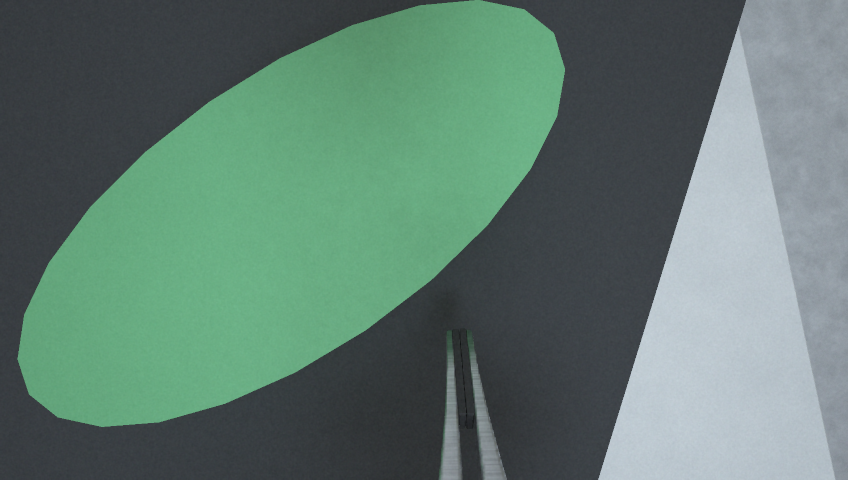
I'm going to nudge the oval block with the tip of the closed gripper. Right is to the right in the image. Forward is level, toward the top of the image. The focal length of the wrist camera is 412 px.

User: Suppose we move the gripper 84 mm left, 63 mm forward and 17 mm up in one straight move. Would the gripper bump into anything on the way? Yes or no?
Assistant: Yes

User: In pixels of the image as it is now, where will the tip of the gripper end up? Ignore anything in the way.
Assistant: [196, 149]

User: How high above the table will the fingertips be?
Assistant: 41 mm
